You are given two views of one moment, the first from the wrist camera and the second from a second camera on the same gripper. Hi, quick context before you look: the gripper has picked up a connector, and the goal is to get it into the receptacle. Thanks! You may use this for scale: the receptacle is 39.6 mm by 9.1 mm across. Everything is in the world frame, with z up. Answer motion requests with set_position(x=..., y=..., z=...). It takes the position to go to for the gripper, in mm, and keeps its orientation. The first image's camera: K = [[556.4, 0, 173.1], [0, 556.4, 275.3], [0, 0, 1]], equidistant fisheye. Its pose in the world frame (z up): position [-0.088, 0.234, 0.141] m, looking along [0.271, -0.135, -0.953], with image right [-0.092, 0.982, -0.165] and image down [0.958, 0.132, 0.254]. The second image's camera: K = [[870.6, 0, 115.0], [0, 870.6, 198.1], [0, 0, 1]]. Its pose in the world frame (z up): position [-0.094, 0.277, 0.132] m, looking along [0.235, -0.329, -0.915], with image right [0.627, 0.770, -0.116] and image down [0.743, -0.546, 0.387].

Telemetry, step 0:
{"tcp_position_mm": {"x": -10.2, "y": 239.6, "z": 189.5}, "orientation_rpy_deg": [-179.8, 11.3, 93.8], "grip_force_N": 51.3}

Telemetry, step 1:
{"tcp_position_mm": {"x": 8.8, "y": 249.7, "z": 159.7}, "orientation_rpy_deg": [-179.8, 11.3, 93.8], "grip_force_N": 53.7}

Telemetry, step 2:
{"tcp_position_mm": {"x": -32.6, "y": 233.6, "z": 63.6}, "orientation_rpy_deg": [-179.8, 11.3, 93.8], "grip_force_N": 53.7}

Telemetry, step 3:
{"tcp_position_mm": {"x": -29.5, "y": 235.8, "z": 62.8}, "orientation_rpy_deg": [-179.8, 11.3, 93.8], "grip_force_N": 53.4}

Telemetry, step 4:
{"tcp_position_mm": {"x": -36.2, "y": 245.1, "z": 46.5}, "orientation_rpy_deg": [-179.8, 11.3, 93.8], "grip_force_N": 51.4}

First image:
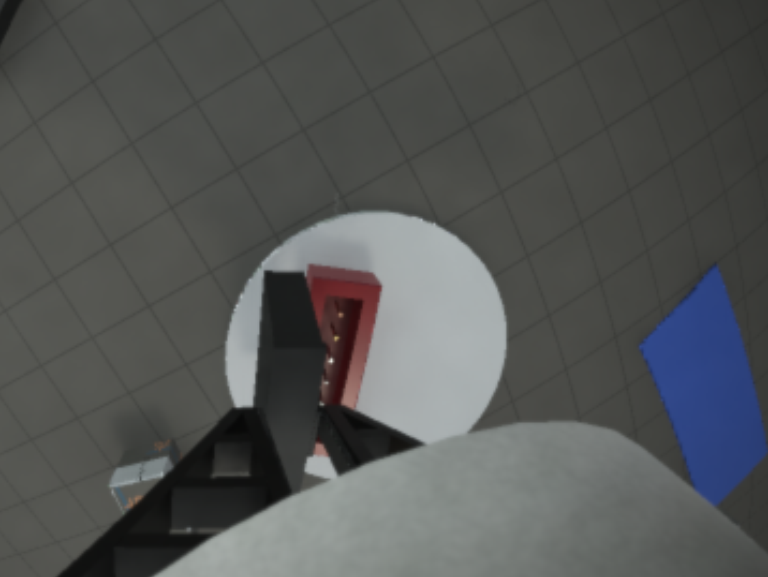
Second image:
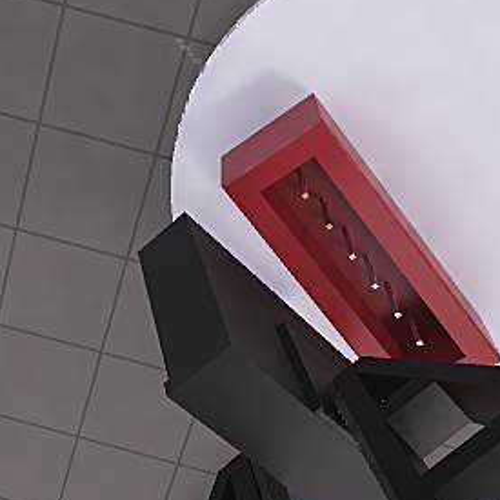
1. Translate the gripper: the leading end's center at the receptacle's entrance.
set_position(x=-28.2, y=259.6, z=39.8)

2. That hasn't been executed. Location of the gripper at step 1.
{"x": 8.8, "y": 249.7, "z": 159.7}
